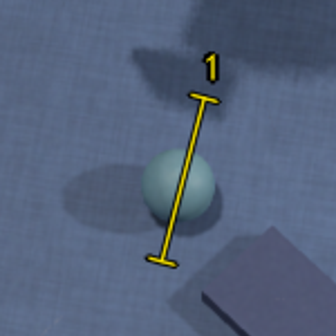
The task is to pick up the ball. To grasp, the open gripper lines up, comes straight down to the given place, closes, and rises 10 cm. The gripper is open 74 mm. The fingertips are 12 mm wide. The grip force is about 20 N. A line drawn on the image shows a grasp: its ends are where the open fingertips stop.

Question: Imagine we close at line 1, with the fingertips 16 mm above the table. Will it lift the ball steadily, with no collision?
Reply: Yes.
